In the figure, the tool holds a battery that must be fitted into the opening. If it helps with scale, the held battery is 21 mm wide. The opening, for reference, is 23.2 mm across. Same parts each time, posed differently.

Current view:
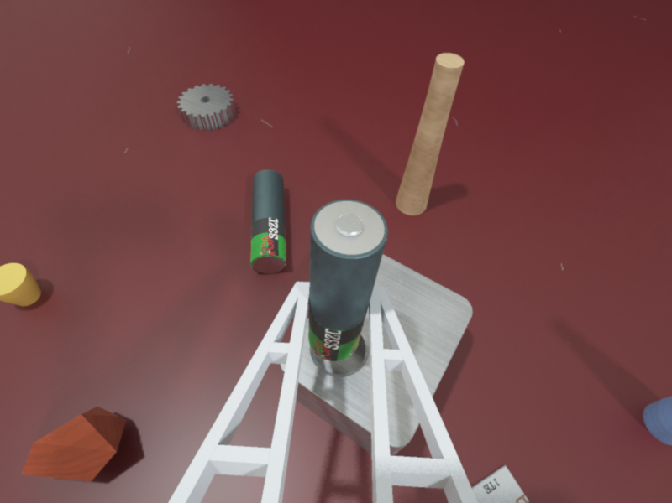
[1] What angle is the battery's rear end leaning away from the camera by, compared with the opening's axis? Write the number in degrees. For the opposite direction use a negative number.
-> 3

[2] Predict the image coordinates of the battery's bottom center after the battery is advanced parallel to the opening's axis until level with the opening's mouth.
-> [333, 346]

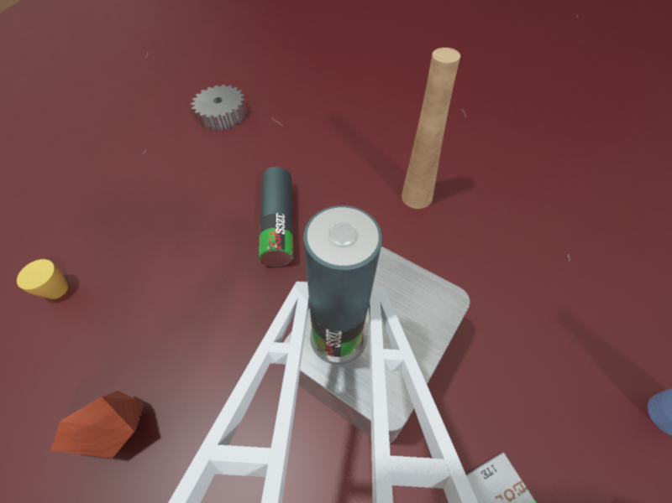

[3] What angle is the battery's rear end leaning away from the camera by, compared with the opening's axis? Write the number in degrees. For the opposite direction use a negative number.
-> 0

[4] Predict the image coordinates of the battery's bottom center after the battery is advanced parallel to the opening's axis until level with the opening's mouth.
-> [338, 345]

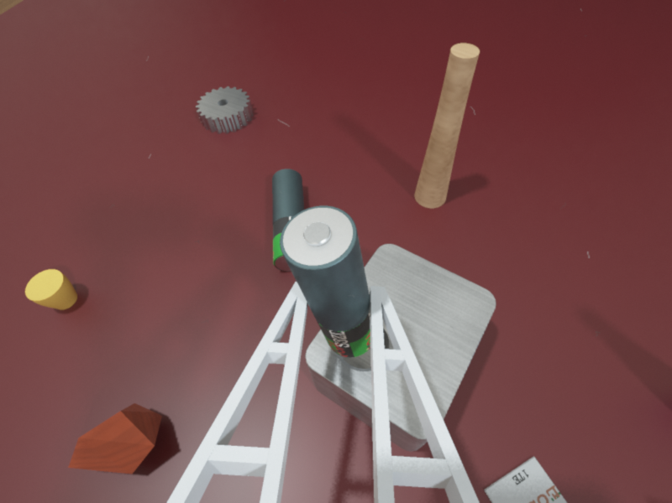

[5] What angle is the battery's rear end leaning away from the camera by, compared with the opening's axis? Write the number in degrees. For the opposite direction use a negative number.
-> 0

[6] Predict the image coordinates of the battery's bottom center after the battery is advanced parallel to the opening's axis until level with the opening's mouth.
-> [351, 343]

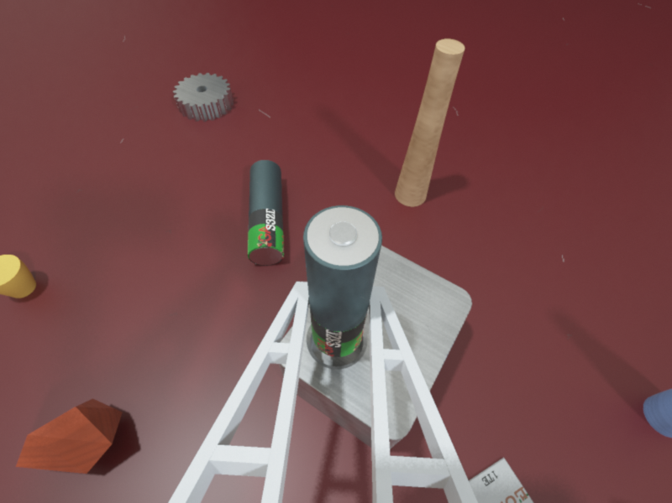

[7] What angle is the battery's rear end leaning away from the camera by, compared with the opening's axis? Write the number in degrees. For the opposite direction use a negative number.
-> 0

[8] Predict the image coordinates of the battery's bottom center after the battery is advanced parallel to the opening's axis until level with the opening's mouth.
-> [336, 338]

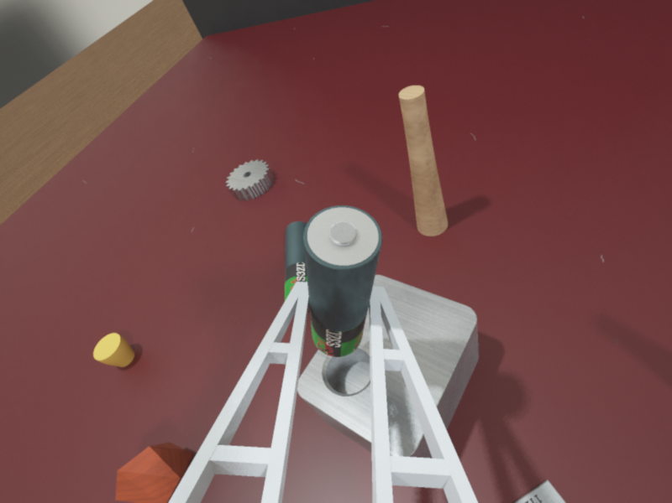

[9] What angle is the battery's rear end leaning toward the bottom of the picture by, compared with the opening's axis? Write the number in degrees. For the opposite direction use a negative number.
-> 8

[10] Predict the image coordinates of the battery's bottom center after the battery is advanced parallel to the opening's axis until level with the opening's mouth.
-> [355, 363]

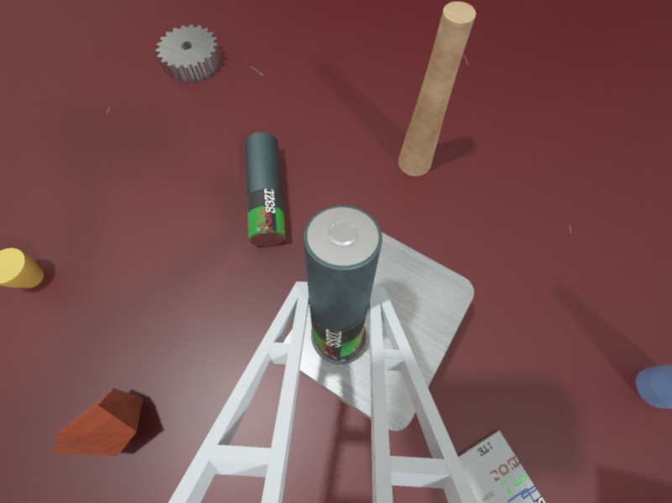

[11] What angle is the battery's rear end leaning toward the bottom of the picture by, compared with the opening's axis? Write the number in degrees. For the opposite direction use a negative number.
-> -11

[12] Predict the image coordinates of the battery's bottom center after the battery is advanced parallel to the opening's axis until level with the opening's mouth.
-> [337, 337]

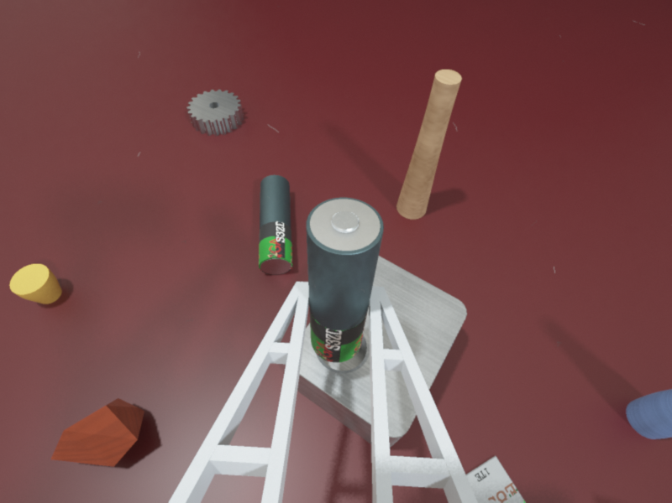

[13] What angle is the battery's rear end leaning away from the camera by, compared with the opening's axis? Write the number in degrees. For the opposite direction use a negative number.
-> 5

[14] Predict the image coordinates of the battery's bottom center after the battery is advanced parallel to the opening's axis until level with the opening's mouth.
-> [335, 357]
